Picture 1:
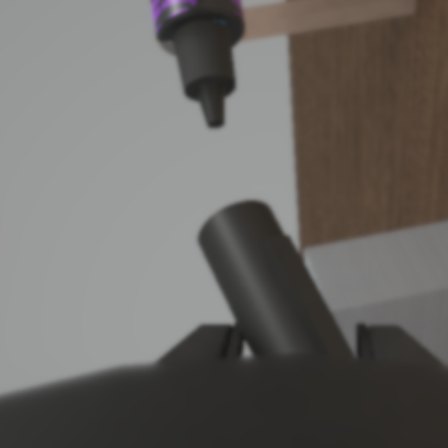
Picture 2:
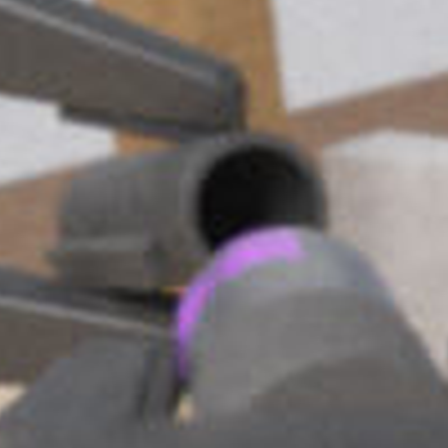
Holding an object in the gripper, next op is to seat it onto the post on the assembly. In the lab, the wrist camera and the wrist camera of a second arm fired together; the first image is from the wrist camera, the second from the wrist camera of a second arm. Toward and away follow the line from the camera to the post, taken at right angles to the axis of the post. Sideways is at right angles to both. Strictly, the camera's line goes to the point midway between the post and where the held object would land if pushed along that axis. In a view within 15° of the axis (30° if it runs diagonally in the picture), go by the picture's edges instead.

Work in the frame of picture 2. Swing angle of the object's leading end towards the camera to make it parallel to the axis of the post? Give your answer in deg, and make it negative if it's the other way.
-10.5

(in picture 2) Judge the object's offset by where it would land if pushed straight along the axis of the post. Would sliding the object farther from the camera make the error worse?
Yes

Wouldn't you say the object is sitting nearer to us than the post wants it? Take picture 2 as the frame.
No

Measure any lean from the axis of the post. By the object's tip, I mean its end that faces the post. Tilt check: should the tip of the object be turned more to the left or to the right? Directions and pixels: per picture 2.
left

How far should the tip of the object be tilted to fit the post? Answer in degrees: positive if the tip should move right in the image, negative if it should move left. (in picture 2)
-17.2°
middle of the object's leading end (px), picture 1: (234, 226)
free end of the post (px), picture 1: (216, 124)
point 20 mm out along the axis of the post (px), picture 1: (234, 237)
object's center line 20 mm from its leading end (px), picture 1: (284, 324)
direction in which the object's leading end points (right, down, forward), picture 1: [-0.41, -0.81, 0.41]
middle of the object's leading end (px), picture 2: (256, 210)
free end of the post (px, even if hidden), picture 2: (259, 266)
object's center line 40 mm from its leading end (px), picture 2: (133, 220)
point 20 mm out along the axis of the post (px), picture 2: (233, 200)
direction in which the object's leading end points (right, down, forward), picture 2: [0.33, 0.04, -0.94]
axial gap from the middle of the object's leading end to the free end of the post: 17.5 mm
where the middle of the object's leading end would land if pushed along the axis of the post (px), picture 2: (282, 269)
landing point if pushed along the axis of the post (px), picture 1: (218, 129)

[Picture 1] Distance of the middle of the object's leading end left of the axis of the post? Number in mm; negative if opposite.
-0.3
